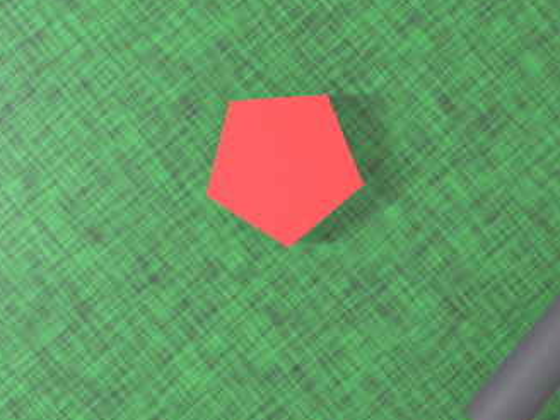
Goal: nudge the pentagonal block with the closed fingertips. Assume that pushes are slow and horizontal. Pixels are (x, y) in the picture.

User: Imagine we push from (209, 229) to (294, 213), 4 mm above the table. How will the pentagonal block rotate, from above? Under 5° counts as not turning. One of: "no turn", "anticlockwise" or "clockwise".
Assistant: anticlockwise
